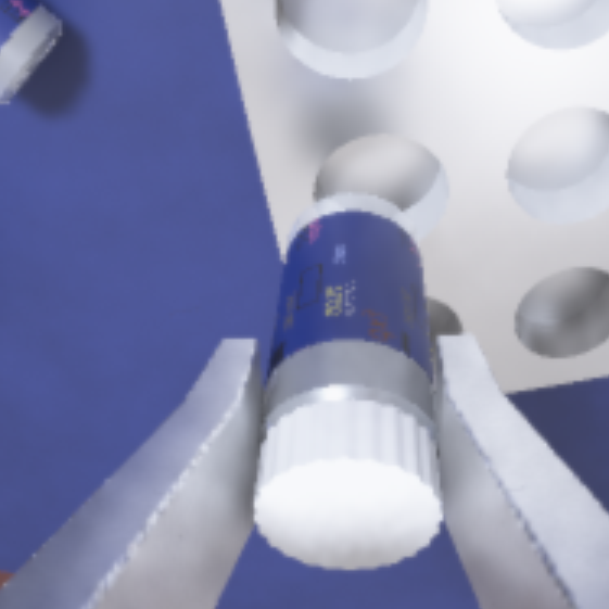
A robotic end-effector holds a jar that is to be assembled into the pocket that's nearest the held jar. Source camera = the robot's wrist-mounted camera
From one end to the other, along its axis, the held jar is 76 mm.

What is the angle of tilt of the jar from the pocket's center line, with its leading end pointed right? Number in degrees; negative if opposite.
2
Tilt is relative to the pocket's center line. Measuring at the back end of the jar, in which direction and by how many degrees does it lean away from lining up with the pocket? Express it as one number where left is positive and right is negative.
+2°
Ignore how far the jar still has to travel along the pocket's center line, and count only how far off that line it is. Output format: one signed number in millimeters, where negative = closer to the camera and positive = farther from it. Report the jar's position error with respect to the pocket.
-4
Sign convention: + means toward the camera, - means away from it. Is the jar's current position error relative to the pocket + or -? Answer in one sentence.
The error is +.
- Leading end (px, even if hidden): (353, 246)
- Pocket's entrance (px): (381, 195)
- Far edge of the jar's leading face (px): (358, 292)
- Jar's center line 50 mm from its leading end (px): (350, 400)
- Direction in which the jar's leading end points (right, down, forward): [0.00, -0.49, 0.87]
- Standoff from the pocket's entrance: 29 mm
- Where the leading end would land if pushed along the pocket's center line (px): (350, 183)
